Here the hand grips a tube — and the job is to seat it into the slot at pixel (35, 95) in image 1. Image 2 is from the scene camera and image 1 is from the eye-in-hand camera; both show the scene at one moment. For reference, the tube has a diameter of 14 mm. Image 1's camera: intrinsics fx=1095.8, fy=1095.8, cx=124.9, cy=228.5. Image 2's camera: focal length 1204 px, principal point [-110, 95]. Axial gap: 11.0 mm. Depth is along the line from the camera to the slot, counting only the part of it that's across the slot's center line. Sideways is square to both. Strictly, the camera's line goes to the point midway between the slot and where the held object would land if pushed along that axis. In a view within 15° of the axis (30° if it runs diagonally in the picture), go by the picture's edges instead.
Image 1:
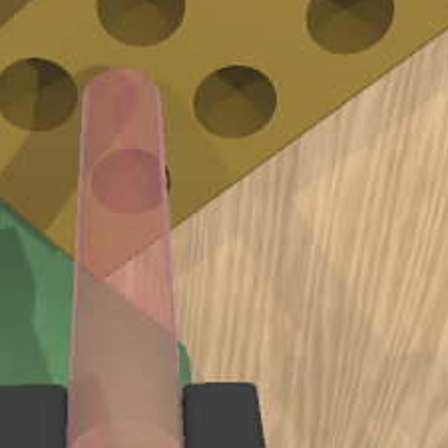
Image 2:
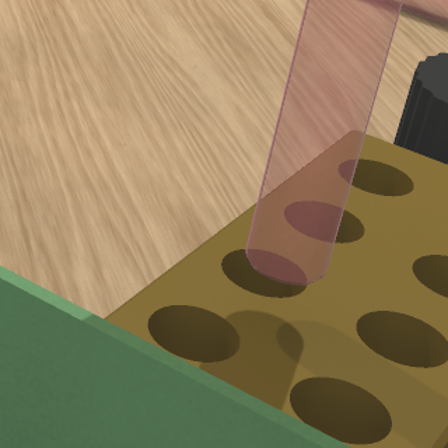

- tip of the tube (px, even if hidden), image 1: [121, 99]
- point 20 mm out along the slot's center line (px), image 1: [29, 151]
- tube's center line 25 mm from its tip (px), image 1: [122, 175]
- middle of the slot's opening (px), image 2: [193, 332]
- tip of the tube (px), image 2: [284, 264]
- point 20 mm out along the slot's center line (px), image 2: [215, 237]
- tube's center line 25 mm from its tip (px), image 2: [317, 140]
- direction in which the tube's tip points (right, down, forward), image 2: [-0.07, 0.89, 0.45]
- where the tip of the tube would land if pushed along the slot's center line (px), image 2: [271, 314]
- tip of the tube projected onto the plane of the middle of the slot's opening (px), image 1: [121, 70]

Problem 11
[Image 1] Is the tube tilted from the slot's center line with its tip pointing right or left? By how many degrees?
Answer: 0°

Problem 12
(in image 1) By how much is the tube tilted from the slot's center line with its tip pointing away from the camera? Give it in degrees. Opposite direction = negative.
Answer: 0

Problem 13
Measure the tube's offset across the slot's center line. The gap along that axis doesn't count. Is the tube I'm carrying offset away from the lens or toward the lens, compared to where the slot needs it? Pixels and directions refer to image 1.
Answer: It's offset toward the lens.

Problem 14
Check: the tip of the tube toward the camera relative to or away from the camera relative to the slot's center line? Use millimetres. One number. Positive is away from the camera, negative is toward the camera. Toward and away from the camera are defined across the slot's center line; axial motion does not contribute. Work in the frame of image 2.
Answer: 12.2

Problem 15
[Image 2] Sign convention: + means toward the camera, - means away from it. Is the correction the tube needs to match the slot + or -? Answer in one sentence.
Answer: The correction is +.
